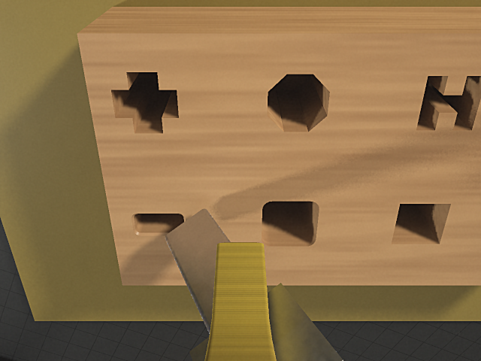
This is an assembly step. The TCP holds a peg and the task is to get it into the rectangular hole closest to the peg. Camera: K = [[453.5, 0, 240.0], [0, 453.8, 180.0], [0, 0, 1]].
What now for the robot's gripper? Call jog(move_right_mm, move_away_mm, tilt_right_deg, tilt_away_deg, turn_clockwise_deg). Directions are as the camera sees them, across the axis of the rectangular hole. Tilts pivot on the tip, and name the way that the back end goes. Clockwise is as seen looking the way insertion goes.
jog(-8.2, 4.2, -18, 14, 28)

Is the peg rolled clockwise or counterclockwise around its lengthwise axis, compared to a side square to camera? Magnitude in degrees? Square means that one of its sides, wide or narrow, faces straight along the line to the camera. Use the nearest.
counterclockwise, 5.5 deg

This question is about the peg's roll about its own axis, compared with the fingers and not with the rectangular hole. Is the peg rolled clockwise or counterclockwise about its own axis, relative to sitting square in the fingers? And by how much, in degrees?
counterclockwise, 26.7 deg

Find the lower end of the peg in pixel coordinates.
(190, 229)

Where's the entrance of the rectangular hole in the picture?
(159, 224)

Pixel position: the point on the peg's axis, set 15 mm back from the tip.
(207, 258)

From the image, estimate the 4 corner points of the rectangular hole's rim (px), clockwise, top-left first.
(132, 214), (183, 214), (184, 234), (135, 234)

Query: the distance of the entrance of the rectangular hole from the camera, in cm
12.5 cm

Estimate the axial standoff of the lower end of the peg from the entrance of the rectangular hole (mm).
5.1 mm

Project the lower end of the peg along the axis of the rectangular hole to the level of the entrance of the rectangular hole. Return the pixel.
(191, 218)

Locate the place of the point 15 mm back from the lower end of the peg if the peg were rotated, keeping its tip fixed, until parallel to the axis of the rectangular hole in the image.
(183, 269)

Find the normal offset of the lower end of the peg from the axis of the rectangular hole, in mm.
9.2 mm
